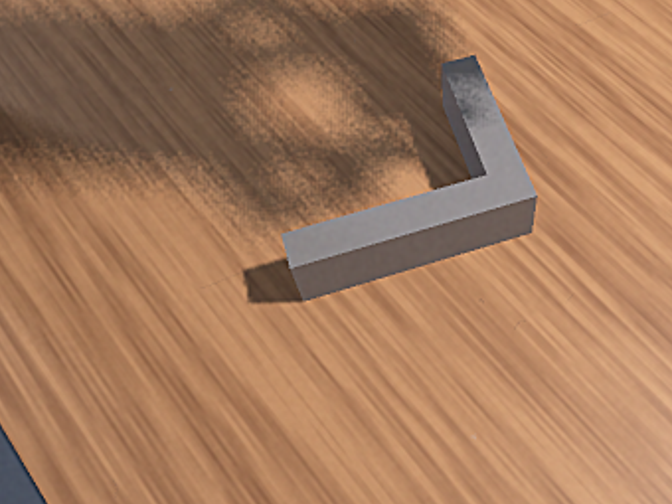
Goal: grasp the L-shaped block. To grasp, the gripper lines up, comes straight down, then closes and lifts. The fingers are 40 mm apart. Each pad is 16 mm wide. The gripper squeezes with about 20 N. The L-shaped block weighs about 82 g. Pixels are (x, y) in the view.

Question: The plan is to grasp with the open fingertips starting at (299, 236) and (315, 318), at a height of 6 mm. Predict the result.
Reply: It's held firmly, and lifts cleanly.
